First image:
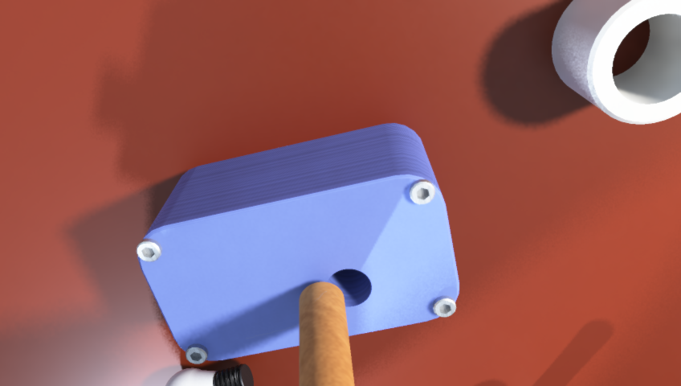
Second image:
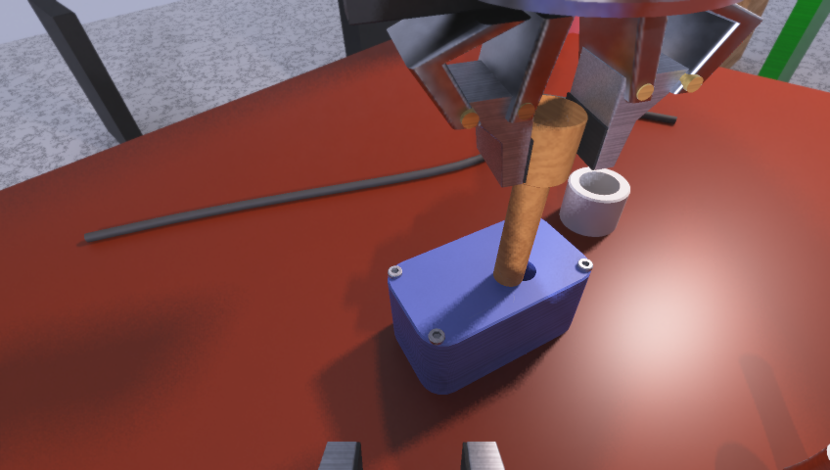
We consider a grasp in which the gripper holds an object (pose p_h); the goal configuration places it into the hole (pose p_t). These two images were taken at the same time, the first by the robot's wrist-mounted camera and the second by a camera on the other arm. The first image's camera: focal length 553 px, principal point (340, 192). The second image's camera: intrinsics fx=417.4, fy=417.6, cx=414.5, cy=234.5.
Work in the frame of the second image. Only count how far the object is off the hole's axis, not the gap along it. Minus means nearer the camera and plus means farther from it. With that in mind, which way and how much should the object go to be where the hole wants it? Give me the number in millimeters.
+6.5 mm
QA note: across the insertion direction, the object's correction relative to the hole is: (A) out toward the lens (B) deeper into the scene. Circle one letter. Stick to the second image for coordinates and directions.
B
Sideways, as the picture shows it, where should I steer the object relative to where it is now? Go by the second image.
Further right
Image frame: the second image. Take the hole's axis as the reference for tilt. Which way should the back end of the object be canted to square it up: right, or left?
It should be canted left.
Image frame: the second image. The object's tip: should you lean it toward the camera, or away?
away
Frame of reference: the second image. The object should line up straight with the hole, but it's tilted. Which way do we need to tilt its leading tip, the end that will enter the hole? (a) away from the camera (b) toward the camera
a
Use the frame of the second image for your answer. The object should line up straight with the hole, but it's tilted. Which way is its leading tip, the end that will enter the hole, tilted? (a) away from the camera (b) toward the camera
b
